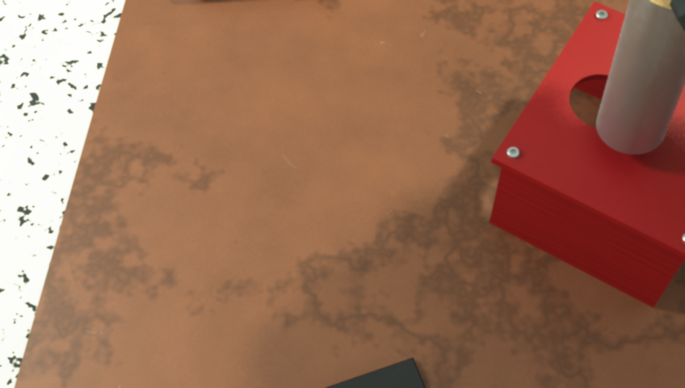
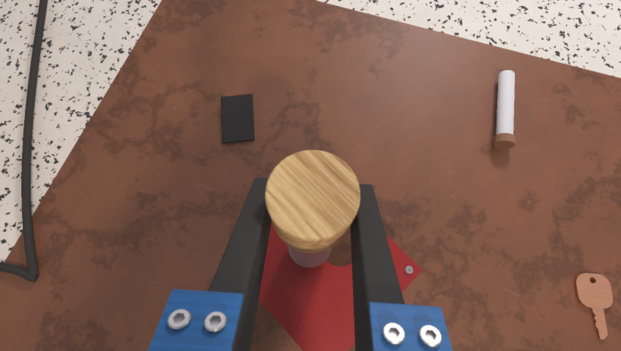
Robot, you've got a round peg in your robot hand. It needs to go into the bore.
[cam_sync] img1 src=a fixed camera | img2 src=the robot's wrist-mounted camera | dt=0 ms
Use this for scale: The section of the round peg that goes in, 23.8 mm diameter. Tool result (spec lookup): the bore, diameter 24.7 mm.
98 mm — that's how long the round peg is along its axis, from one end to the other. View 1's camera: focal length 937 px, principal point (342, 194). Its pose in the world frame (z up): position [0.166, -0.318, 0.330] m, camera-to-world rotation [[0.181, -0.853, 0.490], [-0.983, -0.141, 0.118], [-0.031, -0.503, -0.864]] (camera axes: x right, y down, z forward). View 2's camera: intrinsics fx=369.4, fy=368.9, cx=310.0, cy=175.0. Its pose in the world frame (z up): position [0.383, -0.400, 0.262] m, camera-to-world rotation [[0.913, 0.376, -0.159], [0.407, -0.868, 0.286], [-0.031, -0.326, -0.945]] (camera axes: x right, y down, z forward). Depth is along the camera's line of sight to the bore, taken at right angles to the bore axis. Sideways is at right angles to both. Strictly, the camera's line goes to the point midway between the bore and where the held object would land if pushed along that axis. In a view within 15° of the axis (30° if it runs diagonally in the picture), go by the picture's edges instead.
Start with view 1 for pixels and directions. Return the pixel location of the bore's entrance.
(603, 101)

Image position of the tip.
(630, 126)

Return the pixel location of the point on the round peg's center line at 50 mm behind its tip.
(663, 29)

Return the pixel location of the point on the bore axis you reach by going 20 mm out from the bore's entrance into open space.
(615, 67)

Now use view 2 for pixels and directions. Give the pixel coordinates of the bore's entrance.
(339, 244)

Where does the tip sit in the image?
(309, 245)

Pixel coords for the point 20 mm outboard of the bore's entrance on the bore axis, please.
(341, 238)

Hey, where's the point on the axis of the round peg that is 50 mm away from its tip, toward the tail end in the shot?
(310, 226)

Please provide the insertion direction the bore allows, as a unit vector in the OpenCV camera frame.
[0.03, 0.33, 0.95]

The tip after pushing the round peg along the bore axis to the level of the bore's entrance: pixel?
(309, 247)

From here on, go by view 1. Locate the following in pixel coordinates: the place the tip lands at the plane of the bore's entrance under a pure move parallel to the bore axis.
(625, 138)

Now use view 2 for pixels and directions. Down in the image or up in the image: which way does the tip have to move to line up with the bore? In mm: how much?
up, 1.8 mm

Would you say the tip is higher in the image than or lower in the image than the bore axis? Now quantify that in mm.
lower, 1.8 mm

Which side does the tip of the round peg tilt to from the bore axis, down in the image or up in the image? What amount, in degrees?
down, 1°

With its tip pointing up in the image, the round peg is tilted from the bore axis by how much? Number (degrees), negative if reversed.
-1

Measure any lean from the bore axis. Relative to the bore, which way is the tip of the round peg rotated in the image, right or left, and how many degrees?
Left, 3 degrees
